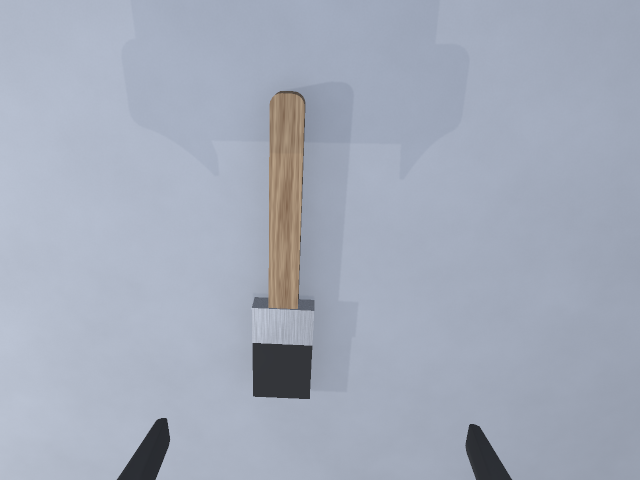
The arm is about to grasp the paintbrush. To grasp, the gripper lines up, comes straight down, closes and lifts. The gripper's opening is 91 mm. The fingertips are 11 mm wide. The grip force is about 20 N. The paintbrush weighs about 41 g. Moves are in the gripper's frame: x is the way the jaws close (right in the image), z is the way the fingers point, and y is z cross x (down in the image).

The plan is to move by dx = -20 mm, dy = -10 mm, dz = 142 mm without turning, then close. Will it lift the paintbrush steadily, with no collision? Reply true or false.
true

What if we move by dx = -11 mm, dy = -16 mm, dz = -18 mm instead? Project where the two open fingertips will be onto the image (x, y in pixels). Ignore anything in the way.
(96, 435) and (453, 443)
